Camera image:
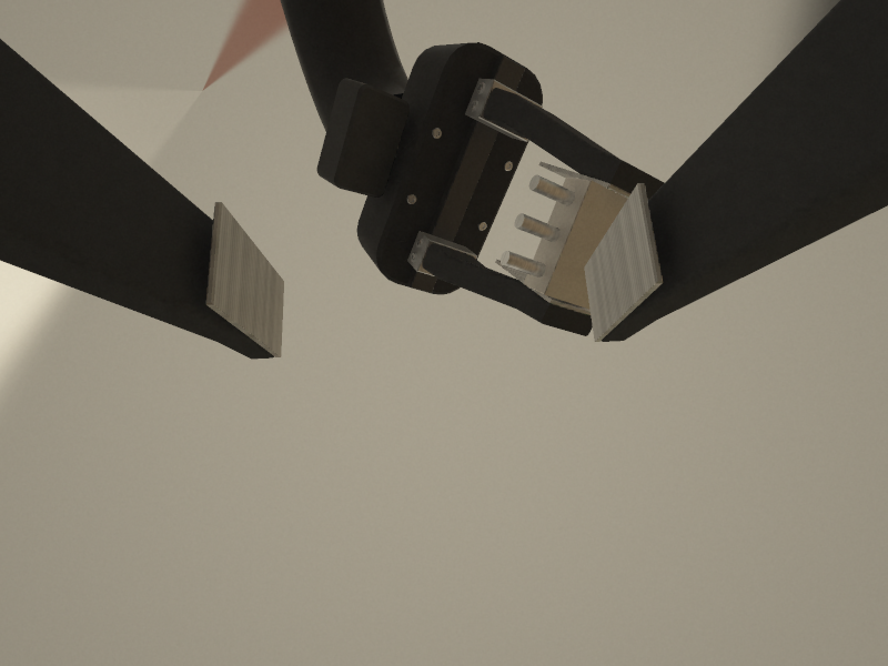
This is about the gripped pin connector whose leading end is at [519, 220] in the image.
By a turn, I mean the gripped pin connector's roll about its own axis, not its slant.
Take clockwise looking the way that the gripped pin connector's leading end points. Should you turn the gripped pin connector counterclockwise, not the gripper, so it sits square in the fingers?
Yes

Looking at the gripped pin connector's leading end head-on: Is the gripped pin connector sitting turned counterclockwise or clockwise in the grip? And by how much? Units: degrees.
6 deg counterclockwise
